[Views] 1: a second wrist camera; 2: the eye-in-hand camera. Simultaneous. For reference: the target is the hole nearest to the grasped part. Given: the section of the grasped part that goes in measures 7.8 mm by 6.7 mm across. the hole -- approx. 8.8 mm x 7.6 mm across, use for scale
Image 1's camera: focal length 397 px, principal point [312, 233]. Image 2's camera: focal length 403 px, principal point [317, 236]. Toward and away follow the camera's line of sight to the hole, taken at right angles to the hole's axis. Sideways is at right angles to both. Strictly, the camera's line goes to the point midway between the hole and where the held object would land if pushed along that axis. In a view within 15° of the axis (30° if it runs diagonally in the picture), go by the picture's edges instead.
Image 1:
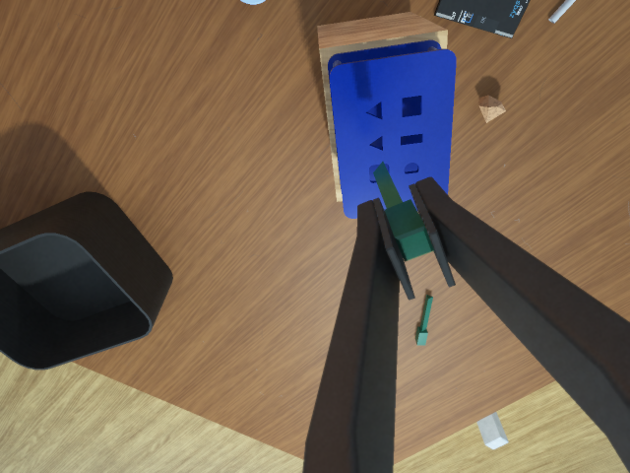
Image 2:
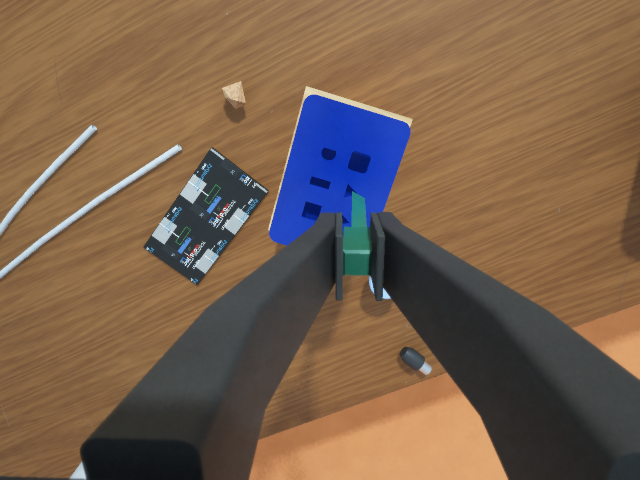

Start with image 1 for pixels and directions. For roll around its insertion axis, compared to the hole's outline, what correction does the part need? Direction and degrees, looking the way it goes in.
Clockwise 17°

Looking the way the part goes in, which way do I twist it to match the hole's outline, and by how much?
Clockwise, 17°

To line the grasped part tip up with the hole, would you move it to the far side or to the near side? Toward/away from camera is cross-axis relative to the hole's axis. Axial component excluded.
near side

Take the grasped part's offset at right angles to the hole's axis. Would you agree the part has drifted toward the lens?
No

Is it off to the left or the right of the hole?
left

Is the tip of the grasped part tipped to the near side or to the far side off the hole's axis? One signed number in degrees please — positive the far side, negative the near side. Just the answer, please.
6

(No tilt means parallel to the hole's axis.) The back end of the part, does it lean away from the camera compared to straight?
No

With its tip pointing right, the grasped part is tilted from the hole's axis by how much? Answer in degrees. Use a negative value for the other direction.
-2

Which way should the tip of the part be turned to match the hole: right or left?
Right

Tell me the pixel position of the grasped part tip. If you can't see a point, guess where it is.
[381, 169]

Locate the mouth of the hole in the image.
[377, 143]

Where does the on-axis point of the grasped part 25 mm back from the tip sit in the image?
[389, 187]

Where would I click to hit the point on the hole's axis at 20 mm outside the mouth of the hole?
[383, 158]

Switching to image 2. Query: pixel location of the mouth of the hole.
[349, 192]

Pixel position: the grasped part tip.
[356, 197]

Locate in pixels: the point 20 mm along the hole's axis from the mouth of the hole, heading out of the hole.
[350, 199]

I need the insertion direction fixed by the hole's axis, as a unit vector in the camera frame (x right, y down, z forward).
[0.05, -0.30, 0.95]

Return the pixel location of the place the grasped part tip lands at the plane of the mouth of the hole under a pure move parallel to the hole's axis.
[354, 188]

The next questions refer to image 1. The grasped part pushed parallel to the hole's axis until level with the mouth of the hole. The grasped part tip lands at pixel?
[374, 148]
